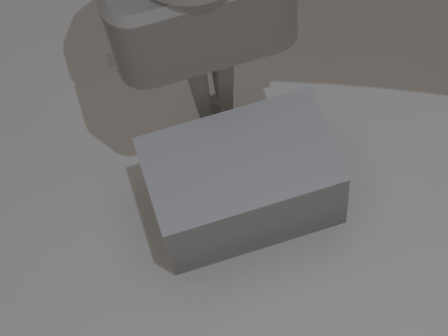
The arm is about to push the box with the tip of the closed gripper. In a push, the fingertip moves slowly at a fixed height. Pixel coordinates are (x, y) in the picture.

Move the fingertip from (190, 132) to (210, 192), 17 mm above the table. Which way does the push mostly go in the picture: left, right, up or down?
down

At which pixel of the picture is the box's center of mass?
(242, 181)

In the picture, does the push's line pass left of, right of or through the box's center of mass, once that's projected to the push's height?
Left of it

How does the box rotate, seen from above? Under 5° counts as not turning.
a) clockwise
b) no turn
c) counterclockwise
c
